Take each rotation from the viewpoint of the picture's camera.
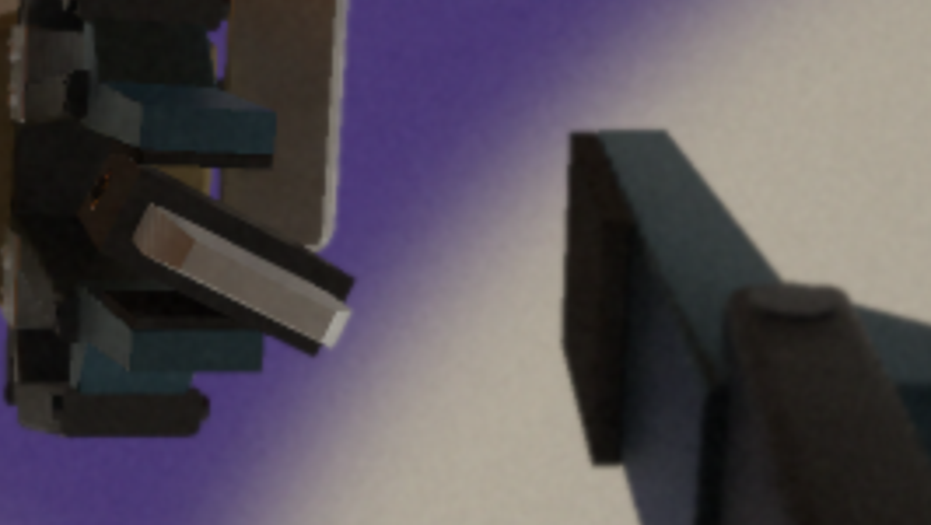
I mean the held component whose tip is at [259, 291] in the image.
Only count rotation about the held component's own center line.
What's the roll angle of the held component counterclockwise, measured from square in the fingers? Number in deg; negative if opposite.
-25
